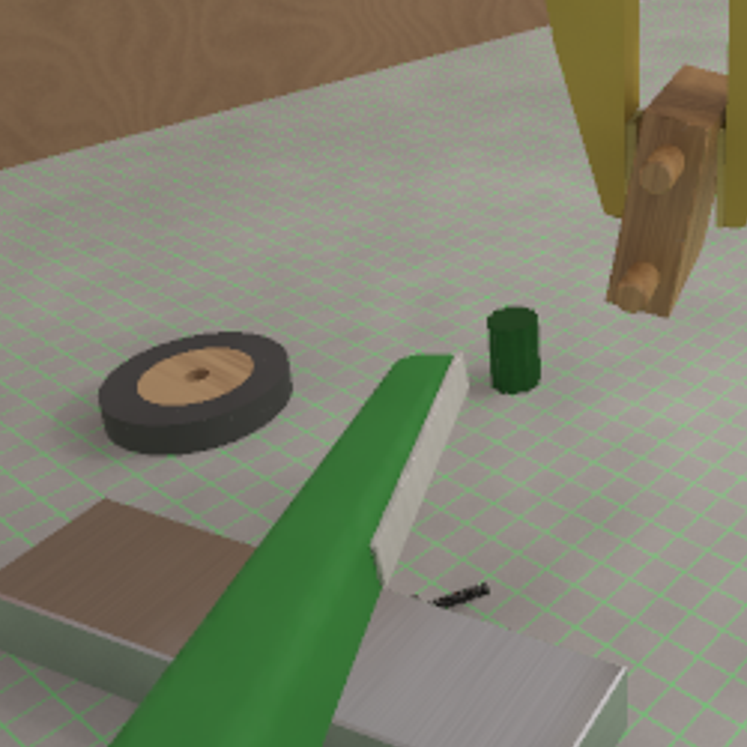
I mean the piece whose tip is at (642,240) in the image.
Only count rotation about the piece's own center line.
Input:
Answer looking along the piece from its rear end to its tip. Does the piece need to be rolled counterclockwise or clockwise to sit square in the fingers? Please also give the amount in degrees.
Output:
11 deg clockwise
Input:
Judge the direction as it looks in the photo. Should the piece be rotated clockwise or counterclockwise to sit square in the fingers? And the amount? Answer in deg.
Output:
11 deg counterclockwise
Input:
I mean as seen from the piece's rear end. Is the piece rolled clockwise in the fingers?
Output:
No
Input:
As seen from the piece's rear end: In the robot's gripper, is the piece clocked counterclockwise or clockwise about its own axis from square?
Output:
Counterclockwise
